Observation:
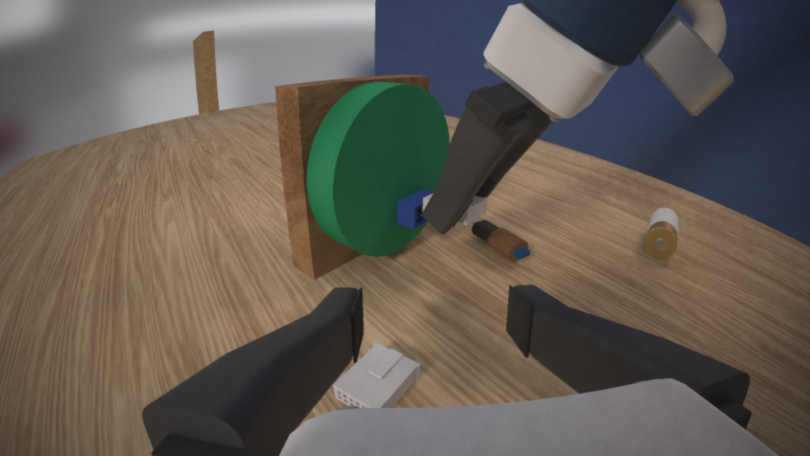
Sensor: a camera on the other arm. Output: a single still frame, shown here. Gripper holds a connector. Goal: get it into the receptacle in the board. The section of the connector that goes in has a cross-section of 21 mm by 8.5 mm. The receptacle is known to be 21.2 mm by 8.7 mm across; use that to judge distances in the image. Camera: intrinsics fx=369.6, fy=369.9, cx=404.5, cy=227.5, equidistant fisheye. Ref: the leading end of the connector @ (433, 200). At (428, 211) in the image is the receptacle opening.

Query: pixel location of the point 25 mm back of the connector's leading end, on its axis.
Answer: (471, 209)

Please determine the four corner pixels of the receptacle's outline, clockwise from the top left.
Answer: (417, 210), (438, 199), (438, 212), (416, 224)

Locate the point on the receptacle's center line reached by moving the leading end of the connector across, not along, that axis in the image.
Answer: (431, 212)

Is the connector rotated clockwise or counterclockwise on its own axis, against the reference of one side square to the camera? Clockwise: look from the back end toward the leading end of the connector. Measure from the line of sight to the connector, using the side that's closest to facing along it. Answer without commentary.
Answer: counterclockwise

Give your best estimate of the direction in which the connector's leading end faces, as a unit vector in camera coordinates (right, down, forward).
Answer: [-0.78, -0.24, 0.57]

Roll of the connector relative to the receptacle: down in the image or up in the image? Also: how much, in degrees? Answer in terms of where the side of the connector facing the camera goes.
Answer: up, 1°

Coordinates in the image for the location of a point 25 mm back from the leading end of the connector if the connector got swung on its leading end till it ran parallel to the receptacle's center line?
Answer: (470, 212)

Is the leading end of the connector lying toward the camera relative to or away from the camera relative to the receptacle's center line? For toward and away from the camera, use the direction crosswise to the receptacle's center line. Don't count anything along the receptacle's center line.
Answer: toward

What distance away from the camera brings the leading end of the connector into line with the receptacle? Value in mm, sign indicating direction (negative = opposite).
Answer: 3.0

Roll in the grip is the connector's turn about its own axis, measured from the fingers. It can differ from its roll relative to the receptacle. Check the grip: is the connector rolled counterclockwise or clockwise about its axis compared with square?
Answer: clockwise

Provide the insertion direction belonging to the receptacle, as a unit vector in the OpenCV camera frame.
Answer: [-0.77, -0.30, 0.56]

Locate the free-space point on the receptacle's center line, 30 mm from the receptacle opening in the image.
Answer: (472, 227)

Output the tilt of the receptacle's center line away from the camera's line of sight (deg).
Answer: 58°

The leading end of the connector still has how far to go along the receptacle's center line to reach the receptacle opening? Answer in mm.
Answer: 2.6 mm

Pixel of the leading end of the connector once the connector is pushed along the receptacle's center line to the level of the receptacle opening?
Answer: (429, 198)
